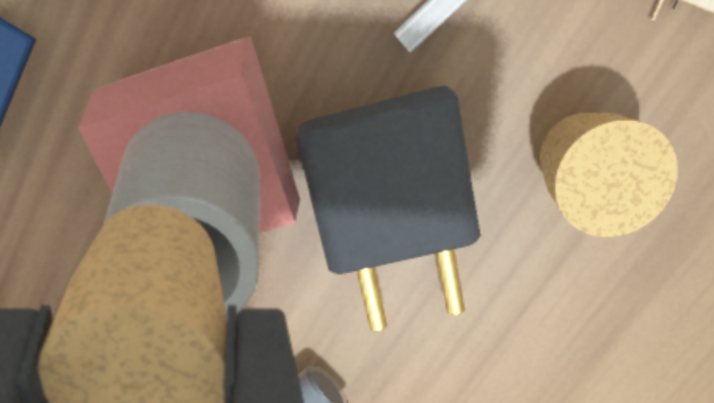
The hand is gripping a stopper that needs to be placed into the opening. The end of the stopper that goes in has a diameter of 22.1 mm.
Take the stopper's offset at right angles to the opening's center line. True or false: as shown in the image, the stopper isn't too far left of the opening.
False
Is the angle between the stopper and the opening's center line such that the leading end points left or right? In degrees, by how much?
0°
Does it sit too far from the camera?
No.
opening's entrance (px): (178, 268)
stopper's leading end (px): (155, 257)
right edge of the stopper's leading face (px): (214, 267)
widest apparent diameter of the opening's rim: 125 px
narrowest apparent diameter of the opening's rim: 101 px
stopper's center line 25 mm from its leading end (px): (136, 365)
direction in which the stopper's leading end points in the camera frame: [-0.01, -0.65, 0.76]
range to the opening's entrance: 14.9 cm
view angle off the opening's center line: 35°
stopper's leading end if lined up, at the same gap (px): (168, 334)
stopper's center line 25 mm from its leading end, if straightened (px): (134, 366)
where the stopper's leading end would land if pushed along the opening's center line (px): (166, 194)
